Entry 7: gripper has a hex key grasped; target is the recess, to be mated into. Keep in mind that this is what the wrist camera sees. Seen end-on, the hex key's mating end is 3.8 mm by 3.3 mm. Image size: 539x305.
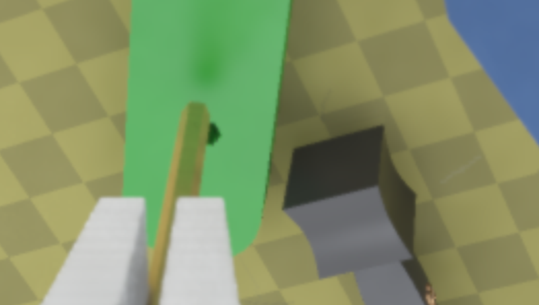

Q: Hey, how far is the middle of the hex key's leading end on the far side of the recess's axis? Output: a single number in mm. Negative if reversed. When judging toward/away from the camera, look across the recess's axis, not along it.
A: -6
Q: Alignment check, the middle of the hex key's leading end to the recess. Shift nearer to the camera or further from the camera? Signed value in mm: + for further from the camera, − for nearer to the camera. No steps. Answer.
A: +6
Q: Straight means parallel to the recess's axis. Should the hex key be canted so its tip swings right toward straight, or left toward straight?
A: Right
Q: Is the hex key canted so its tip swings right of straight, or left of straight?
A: Left
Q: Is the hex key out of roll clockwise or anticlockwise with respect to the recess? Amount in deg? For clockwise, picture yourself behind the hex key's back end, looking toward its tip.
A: 1° clockwise
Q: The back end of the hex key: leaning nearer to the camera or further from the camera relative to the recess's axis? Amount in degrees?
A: 16° nearer
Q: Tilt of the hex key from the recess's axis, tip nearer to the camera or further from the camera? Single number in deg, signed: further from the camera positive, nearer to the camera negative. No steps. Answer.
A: +16
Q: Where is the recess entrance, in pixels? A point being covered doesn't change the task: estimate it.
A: (205, 133)
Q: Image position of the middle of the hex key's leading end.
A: (196, 113)
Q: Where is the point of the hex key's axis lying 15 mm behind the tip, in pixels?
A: (187, 161)
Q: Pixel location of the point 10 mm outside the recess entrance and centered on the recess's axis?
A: (191, 180)
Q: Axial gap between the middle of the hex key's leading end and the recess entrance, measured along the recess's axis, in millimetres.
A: 4 mm
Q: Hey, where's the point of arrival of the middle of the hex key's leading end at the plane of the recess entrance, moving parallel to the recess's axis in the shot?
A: (201, 95)
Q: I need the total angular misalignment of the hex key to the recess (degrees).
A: 16
